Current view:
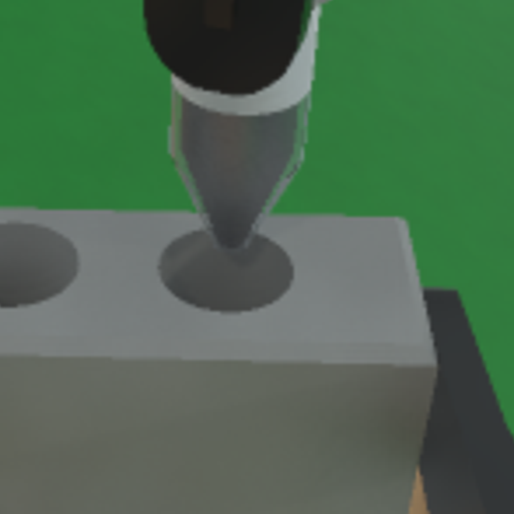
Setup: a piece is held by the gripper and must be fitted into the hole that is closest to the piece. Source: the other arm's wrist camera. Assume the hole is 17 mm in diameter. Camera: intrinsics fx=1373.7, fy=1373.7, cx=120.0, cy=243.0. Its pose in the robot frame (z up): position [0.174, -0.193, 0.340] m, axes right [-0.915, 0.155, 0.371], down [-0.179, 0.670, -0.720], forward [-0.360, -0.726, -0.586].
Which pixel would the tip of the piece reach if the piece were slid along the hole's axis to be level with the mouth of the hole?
(229, 245)
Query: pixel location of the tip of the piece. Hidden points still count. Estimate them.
(230, 244)
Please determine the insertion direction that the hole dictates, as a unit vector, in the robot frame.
[-0.36, 0.08, -0.93]
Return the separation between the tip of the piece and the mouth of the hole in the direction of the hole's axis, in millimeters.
0.2
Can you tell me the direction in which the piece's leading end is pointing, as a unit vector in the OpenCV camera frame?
[-0.01, 0.79, 0.61]
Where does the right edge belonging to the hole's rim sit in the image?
(293, 273)
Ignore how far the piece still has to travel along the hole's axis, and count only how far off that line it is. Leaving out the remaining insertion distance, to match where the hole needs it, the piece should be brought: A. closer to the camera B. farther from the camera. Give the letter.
A
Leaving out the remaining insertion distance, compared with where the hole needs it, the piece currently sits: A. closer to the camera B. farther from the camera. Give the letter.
B
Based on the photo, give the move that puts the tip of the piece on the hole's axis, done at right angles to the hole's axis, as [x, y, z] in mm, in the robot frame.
[1.5, 4.4, -0.2]
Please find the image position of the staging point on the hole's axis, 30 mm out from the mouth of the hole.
(240, 59)
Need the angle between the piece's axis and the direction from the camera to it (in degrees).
52
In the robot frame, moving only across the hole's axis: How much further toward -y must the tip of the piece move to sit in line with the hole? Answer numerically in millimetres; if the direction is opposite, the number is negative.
-4.4
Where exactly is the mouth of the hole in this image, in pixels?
(225, 268)
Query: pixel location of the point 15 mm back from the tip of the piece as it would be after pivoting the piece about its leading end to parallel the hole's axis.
(236, 147)
